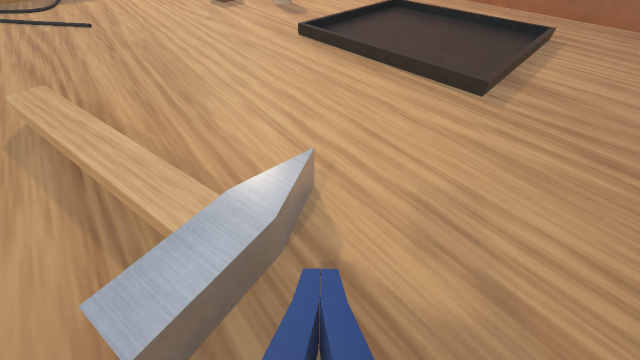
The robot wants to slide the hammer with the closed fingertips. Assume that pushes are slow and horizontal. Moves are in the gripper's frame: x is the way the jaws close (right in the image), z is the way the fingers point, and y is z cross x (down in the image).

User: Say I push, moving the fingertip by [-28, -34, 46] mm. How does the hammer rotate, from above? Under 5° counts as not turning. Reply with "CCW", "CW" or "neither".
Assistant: CCW
